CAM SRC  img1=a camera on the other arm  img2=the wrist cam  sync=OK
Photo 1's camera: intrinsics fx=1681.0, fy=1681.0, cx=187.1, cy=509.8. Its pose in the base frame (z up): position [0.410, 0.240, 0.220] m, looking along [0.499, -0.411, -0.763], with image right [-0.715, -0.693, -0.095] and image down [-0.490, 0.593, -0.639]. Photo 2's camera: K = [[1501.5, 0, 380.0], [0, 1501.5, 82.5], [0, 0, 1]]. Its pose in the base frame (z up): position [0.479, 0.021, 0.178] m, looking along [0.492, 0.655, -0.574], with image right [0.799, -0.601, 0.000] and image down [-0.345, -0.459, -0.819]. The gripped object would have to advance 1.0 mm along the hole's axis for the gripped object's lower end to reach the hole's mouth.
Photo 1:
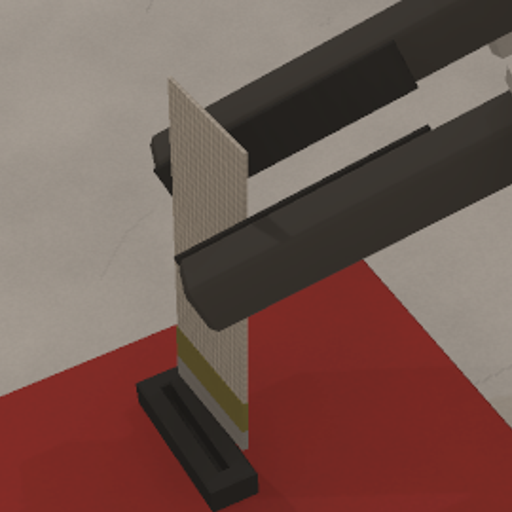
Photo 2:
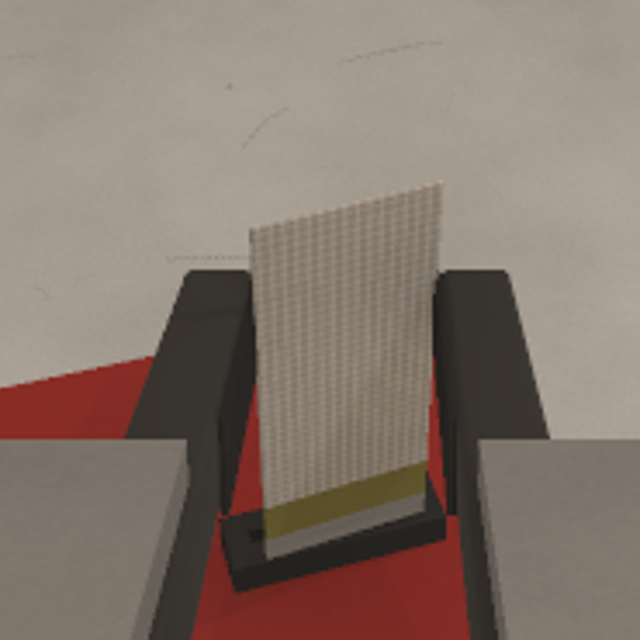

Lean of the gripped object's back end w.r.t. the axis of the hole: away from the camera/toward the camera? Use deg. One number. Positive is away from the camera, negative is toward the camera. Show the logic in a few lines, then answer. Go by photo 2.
Bottom at (345, 531)
50 mm back along its center line: (347, 244)
If it were straight, that would be at (339, 219)
The difference has a component of 23.9 px toward the camera
At about 6.37 px/mm, that's 23.9 / 6.37 = 3.8 mm
Its back end leans asin(3.8 / 50) = 4° that way, so its bottom points away from the camera
Answer: -4

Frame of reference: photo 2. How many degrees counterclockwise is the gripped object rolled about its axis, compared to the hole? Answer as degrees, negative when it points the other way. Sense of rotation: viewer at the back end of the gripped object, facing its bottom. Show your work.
Across its bottom, its midline runs from (266, 556) to (422, 507)
Matched to the hole, that would run from (264, 551) to (424, 511)
So it's rolled about 4° counterclockwise
Answer: 4

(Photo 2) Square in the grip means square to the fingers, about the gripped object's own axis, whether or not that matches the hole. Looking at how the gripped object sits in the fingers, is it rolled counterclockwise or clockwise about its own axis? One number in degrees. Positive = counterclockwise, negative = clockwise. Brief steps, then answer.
Across its bottom, its midline runs from (266, 556) to (422, 507)
Square in the fingers, that would run from (262, 530) to (428, 532)
So it's rolled about 21° counterclockwise
Answer: 21

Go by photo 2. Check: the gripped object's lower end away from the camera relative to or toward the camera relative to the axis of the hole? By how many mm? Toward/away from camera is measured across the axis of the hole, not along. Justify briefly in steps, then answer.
Photo 2: bottom at (345, 531), hole at (332, 515)
Photo 1: bottom at (212, 409), hole at (194, 425)
Let g be the gap along the axis, d the offset away from photo 2's camera, and s the offset to the right in photo 2
s ≈ 1.6 mm
In photo 2 it looks -1.9 mm out along the axis: 0.63 g + 0.78 d = -1.9
In photo 1 it looks 3.1 mm across the axis (right is positive): -0.99 d - 0.1 s = 3.1
Solving: g = 1.1 mm, d = -3.3 mm
Answer: toward, 3.3 mm
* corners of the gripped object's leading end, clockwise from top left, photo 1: (178, 372), (183, 370), (248, 448), (242, 450)
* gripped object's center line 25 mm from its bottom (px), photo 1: (210, 288)
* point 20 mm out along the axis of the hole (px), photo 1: (182, 334)
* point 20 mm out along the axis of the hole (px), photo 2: (329, 404)
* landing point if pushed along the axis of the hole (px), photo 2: (345, 536)
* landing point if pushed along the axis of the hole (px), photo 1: (212, 414)

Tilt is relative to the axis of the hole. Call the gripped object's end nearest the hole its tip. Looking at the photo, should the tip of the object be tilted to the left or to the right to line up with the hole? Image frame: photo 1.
To the right.
